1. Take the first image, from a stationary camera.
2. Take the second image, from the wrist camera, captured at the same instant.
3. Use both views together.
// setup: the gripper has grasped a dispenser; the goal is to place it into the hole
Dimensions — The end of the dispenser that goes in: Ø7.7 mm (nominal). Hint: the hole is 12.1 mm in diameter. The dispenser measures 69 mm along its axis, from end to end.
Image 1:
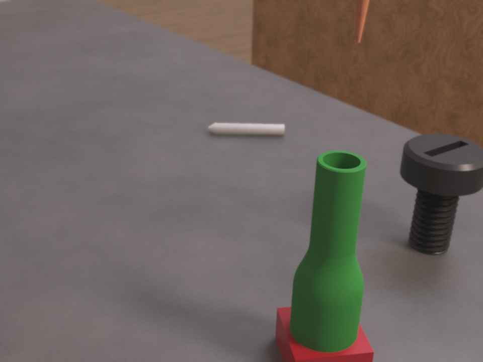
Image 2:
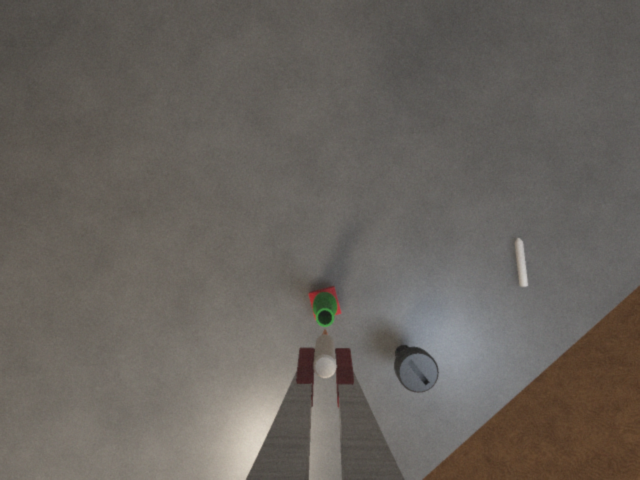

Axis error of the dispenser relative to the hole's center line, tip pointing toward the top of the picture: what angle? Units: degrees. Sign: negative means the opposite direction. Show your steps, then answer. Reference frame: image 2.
Tip at [325, 330]
50 mm back along its center line: [324, 353]
If it were straight, that would be at [325, 353]
The difference has a component of 0.3 px toward the bottom of the picture
At about 1.87 px/mm, that's 0.3 / 1.87 = 0.2 mm
Its tail end leans asin(0.2 / 50) = 0° that way
Final answer: 0
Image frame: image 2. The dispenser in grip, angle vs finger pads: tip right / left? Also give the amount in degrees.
0°
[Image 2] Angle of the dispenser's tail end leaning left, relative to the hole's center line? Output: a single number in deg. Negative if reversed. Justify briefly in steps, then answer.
Tip at [325, 330]
50 mm back along its center line: [324, 353]
If it were straight, that would be at [325, 353]
The difference has a component of 0.4 px left
At about 1.84 px/mm, that's 0.4 / 1.84 = 0.2 mm
Its tail end leans asin(0.2 / 50) = 0° that way
Final answer: 0
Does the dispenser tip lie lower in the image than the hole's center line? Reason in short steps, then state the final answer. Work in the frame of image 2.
Tip at [325, 330], hole at [324, 317]
Gap along the axis ≈ 38.5 mm
Pushed straight in, it lands at [325, 318]
Its miss has a component of 1.1 px toward the bottom of the picture
Scale that way ≈ 1.21 px/mm
Offset = 1.1 / 1.21 = 0.9 mm
Final answer: yes
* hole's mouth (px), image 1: [341, 160]
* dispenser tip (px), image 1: [357, 41]
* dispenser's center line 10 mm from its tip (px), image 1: [361, 7]
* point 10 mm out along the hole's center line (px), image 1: [344, 131]
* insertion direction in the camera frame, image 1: [-0.02, 0.89, 0.46]
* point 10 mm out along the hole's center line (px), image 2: [324, 320]
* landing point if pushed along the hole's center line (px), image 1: [344, 160]
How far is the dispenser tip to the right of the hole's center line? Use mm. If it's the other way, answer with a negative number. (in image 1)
+0.9
